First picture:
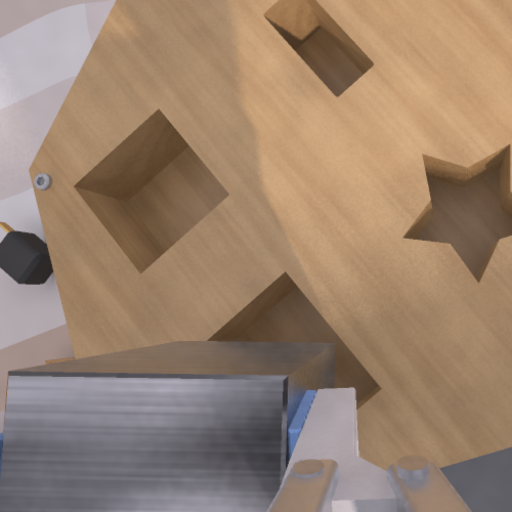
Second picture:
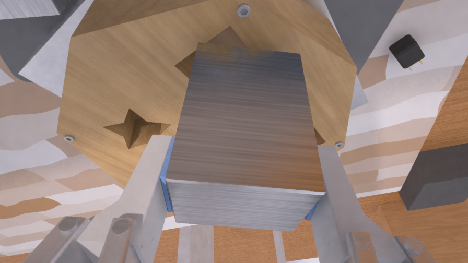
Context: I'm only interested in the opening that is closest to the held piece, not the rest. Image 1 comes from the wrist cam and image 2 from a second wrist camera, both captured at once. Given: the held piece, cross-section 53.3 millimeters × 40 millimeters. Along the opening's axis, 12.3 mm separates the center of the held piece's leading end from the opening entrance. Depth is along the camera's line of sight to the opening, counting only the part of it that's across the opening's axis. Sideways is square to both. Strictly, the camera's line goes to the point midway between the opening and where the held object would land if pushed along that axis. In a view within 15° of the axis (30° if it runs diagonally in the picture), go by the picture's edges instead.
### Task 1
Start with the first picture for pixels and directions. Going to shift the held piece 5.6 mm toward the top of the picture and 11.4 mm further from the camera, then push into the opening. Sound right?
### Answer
No. That move goes the wrong way. Swing the held piece's rear end 6° further from the camera, pivoting on its tip. Twist it 49° clockwise, as seen from its rear end. Move the held piece 5.6 mm toward the top of the picture and 11.4 mm nearer to the camera. Then push it straight in.
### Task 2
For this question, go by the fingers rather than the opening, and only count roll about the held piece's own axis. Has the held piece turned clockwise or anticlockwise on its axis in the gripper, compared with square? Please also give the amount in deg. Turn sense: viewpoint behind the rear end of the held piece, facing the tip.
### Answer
3° clockwise
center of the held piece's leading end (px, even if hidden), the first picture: (256, 401)
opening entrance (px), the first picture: (289, 366)
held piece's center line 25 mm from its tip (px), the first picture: (233, 417)
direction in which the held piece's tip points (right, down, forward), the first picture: [0.02, 0.10, 1.00]
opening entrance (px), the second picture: (229, 77)
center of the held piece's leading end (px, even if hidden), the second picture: (244, 77)
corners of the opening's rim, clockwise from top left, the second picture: (174, 65), (230, 25), (279, 87), (229, 114)
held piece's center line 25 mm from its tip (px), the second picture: (243, 108)
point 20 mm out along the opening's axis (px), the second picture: (231, 98)
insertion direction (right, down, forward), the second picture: [-0.06, -0.77, 0.63]
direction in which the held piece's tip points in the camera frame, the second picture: [0.04, -0.78, 0.62]
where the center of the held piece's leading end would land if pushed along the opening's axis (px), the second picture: (243, 64)
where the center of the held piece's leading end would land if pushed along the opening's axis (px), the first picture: (268, 394)
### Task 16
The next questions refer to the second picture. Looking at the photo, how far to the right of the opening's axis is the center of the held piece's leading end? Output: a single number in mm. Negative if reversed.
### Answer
9.2
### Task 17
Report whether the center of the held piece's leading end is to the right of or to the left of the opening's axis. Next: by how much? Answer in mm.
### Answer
9.2 mm right
